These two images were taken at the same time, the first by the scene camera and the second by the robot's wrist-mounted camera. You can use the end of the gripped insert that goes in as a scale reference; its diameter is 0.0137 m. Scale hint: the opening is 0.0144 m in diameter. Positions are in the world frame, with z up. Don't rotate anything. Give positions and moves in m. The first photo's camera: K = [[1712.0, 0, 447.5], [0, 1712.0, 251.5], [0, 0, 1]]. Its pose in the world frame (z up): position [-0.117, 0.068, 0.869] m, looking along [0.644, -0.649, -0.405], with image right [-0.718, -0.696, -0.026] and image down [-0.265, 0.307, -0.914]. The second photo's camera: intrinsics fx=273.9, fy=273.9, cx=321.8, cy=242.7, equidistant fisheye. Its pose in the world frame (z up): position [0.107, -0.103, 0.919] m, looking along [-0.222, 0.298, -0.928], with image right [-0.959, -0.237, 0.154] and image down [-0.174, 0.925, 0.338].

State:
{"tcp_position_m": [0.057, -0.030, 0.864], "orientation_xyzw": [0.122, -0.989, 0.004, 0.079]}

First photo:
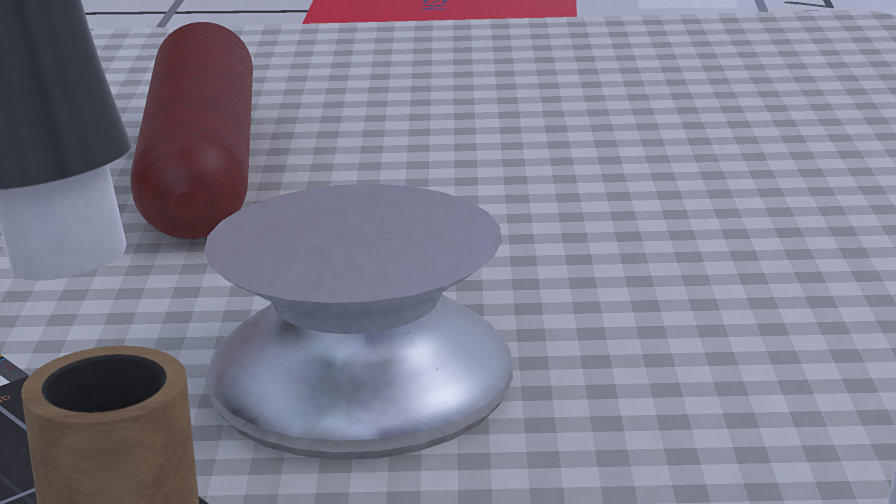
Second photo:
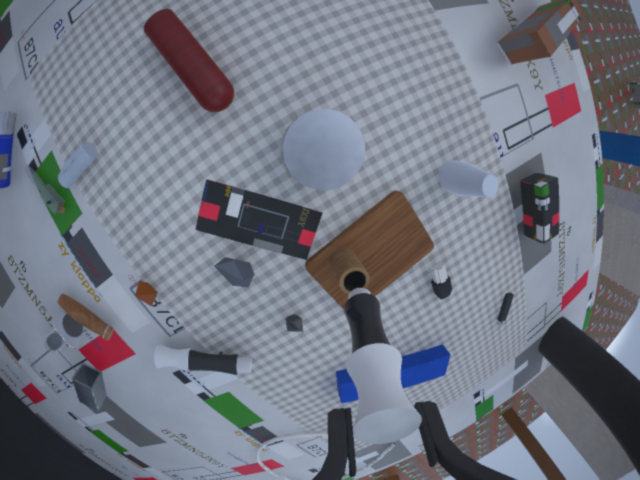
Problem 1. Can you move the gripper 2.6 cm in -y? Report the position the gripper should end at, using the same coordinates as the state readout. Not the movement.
[0.057, -0.056, 0.864]
